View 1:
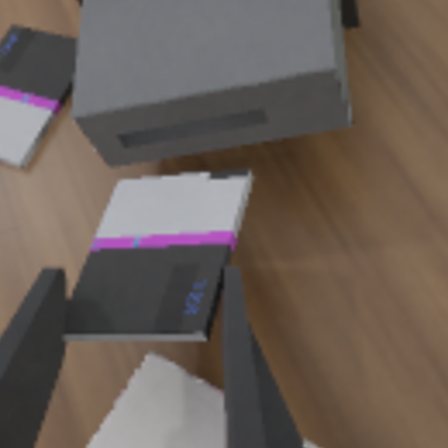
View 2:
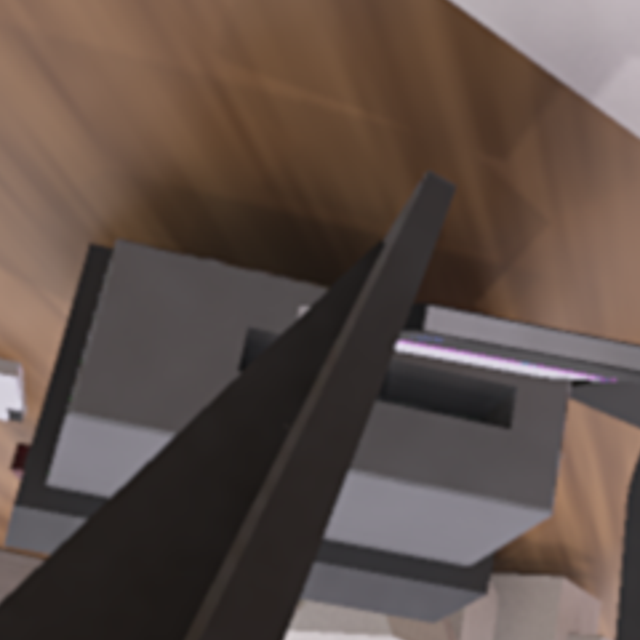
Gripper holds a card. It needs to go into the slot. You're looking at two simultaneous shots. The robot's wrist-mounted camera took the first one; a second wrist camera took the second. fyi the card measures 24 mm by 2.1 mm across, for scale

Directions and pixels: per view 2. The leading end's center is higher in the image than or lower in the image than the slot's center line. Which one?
Higher

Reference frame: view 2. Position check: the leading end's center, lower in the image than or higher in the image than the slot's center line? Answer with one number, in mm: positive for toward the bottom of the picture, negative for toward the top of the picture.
-1.2

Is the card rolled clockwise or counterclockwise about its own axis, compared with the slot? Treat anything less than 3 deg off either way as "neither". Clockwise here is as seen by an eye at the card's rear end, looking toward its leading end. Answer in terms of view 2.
Counterclockwise

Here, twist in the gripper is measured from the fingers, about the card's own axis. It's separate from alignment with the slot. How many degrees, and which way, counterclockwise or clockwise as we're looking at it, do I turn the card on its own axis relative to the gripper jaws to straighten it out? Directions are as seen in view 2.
19.9 degrees clockwise

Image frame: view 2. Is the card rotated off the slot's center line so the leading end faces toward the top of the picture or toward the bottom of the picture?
Up

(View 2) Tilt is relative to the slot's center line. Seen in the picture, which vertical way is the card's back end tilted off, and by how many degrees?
Down, 15.3°
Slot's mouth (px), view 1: (191, 129)
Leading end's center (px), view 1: (184, 178)
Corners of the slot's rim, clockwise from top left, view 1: (115, 135), (263, 108), (269, 122), (125, 148)
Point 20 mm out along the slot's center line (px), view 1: (190, 232)
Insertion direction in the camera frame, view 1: [0.00, -0.84, 0.54]
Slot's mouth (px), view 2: (381, 379)
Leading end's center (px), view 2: (424, 342)
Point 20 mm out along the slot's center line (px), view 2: (435, 318)
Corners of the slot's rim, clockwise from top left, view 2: (248, 326), (517, 387), (510, 430), (237, 370)
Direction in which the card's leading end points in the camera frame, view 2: [-0.47, 0.13, 0.87]
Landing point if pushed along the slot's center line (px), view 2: (402, 368)
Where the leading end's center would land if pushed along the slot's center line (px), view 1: (185, 135)

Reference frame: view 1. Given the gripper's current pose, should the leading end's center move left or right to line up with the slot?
Right

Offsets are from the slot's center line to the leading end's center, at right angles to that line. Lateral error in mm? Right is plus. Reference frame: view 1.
-1.2 mm
